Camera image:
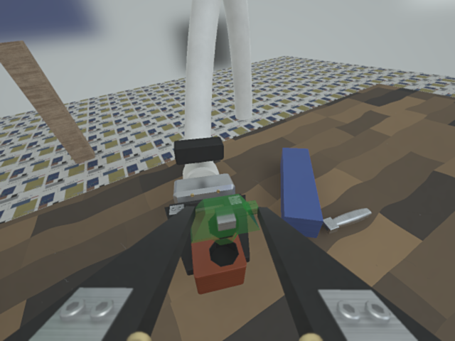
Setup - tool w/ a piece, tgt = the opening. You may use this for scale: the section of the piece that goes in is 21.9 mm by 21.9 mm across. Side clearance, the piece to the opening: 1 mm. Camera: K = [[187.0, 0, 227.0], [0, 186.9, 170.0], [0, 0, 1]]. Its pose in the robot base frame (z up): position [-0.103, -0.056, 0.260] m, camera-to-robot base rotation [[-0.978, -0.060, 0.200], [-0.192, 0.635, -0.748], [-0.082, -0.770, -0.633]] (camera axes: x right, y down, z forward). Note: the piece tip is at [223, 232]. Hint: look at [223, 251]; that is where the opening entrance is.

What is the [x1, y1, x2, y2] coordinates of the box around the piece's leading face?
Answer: [209, 220, 236, 244]
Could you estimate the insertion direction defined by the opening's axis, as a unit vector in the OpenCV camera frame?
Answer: [-0.01, 0.79, 0.62]
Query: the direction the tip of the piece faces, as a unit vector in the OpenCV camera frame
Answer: [-0.01, 0.79, 0.62]
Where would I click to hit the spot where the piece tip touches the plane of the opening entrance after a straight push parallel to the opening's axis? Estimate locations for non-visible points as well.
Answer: [223, 249]
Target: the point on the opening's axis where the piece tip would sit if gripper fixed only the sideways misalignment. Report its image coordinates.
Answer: [223, 234]
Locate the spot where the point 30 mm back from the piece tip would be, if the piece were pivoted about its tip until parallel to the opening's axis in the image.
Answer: [223, 207]
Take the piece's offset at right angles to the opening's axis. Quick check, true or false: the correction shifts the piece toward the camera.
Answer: True
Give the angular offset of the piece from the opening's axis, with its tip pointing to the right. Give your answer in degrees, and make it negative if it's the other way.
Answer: 0
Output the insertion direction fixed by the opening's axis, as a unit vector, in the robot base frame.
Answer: [0.09, 0.04, -1.00]
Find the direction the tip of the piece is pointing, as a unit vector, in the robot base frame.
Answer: [0.08, 0.04, -1.00]
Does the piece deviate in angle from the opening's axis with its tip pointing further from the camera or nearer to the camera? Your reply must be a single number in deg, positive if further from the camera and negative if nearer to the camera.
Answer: 0
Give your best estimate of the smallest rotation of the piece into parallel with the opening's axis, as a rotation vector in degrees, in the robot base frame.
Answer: [0, 0, 0]
